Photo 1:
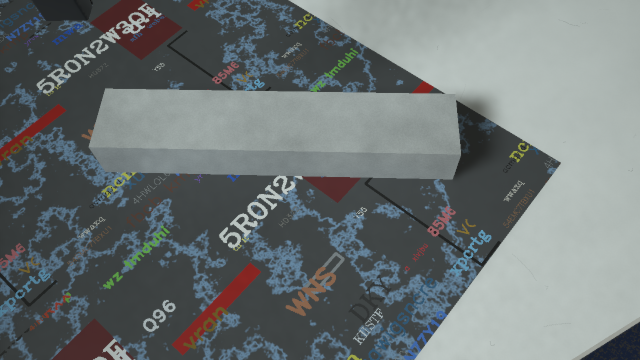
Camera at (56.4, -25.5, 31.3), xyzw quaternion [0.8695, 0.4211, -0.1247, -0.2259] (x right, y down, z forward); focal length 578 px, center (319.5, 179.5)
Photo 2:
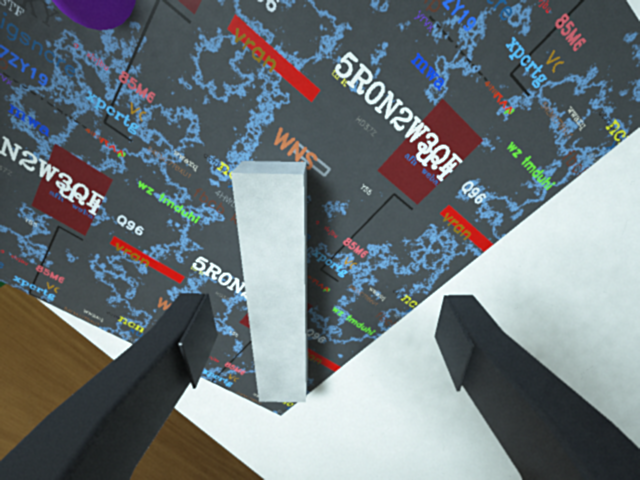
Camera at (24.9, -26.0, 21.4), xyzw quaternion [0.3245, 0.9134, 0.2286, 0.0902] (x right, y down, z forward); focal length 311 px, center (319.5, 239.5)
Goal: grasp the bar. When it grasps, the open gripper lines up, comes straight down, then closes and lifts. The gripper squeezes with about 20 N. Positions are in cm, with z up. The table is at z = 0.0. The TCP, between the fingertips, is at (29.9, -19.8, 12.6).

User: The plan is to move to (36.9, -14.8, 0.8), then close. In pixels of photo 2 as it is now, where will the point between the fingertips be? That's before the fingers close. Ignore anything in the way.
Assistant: (297, 294)

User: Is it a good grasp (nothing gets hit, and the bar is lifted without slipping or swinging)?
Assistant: Yes
